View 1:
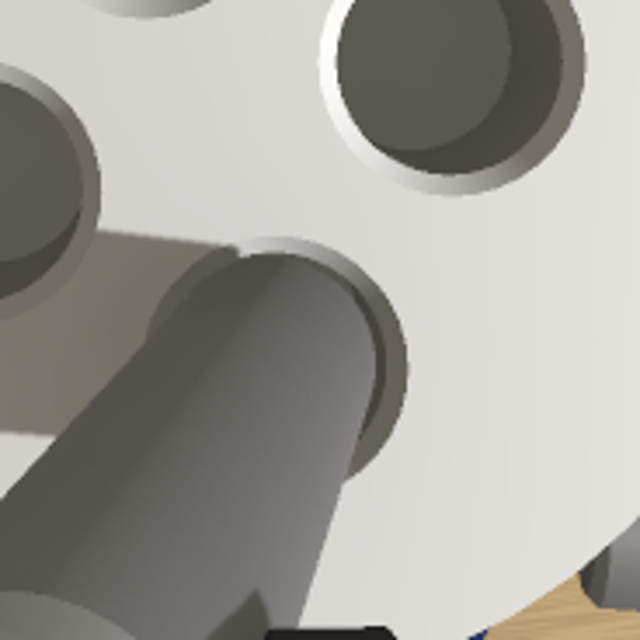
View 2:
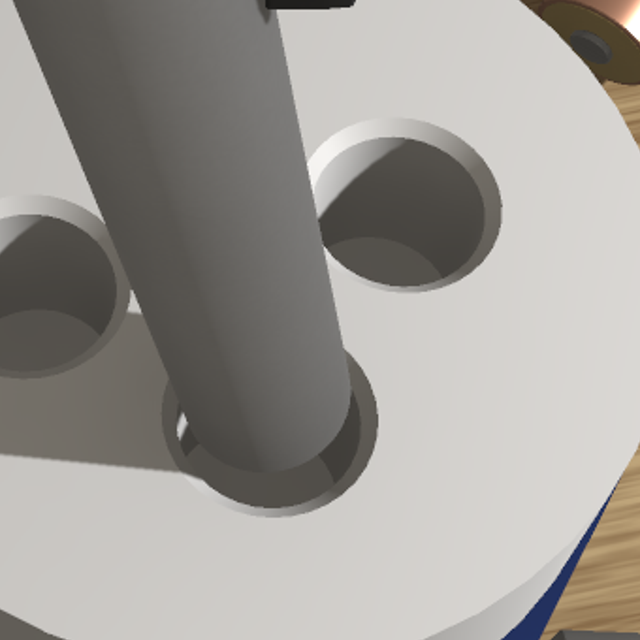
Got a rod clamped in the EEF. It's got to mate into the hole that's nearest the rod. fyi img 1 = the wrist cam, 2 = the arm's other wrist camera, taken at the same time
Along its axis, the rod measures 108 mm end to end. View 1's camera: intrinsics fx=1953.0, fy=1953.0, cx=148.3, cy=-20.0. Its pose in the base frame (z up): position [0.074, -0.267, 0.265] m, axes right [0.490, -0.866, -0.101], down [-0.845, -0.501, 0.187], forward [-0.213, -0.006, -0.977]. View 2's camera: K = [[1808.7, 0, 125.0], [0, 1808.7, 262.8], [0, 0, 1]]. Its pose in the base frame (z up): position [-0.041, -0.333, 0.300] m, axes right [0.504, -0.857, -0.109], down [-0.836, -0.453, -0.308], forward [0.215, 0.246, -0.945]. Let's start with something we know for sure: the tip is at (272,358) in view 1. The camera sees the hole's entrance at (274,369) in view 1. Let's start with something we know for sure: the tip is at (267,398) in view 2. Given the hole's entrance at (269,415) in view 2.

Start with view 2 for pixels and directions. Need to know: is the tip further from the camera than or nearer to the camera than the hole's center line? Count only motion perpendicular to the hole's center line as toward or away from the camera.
Further
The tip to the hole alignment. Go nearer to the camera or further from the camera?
Nearer
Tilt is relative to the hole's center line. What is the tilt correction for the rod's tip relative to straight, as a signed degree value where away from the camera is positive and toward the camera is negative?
-3°
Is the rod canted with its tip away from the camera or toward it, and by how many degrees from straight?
Tip away from the camera, 3°
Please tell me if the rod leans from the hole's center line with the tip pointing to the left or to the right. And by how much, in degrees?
Right, 11°
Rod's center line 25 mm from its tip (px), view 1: (239,415)
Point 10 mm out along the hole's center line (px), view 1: (281,389)
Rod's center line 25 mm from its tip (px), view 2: (242,313)
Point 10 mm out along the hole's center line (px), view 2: (275,382)
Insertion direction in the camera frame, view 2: [0.00, 0.48, 0.88]
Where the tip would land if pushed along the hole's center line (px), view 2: (266,404)
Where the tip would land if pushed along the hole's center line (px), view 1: (271,354)
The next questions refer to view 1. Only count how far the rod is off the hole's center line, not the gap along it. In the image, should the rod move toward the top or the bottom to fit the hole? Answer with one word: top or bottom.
bottom
